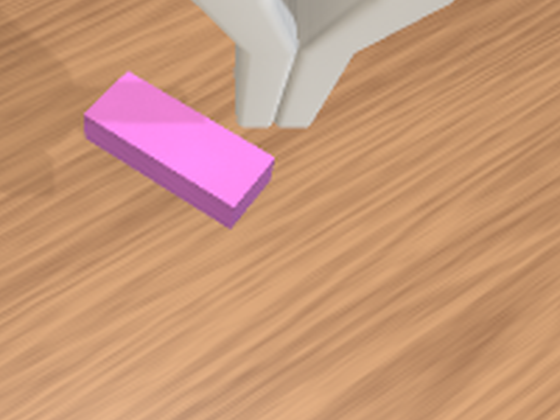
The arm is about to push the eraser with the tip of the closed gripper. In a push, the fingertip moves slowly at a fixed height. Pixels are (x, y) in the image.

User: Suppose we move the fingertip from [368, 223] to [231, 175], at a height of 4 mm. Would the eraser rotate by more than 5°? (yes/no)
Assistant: no
